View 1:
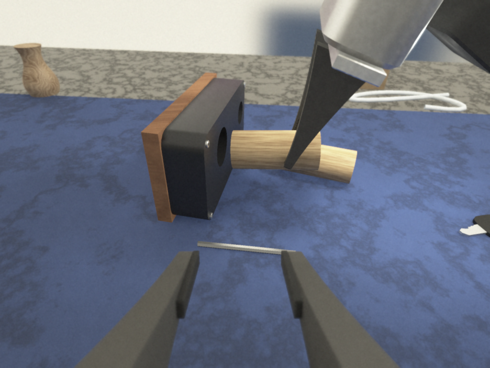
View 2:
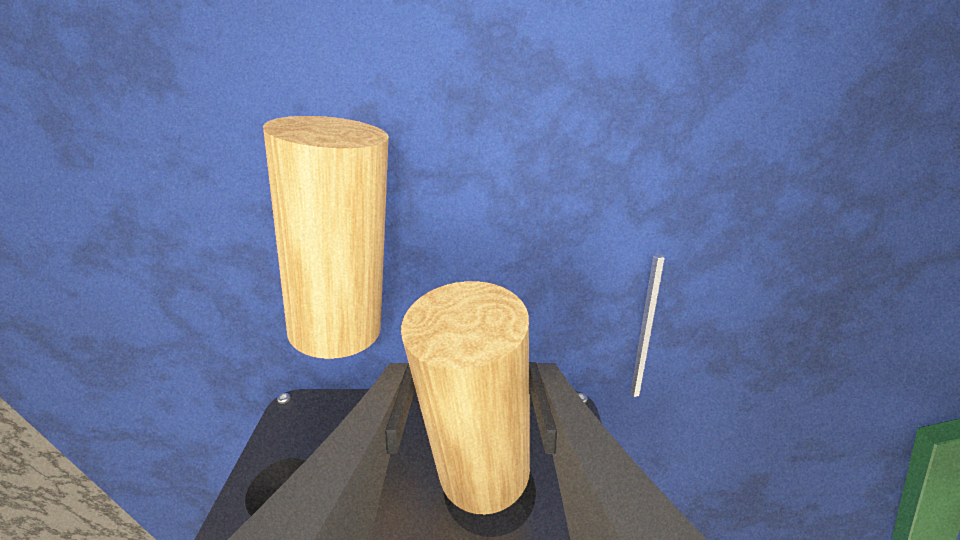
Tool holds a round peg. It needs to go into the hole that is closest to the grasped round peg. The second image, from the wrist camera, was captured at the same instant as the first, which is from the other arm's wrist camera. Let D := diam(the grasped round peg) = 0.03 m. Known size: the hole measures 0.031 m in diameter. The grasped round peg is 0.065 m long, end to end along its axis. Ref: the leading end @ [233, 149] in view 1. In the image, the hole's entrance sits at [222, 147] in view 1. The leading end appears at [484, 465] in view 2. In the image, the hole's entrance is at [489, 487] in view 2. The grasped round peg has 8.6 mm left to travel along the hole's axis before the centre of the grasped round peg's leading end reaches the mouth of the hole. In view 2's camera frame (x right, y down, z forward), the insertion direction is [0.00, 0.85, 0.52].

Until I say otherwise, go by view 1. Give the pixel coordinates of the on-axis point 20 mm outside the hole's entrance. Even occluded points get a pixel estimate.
[247, 149]
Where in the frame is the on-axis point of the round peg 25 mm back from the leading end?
[265, 149]
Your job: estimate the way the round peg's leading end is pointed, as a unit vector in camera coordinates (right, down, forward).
[-0.99, -0.02, 0.12]
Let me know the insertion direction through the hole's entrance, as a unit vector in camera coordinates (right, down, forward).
[-0.98, -0.13, 0.14]
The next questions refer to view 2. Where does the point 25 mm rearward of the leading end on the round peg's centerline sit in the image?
[478, 420]
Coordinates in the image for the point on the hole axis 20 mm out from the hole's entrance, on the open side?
[490, 450]
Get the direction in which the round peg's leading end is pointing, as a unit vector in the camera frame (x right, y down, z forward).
[0.08, 0.81, 0.59]
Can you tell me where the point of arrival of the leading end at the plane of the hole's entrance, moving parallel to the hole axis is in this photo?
[483, 480]
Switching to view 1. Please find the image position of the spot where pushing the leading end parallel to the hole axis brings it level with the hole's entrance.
[222, 148]
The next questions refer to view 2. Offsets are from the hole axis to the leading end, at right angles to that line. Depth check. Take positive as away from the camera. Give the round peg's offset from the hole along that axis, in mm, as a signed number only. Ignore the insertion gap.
+2.2
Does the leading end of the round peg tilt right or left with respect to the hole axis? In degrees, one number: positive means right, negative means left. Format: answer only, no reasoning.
4
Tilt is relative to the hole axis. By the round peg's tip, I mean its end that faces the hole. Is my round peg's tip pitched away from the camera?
Yes.
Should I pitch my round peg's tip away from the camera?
No.
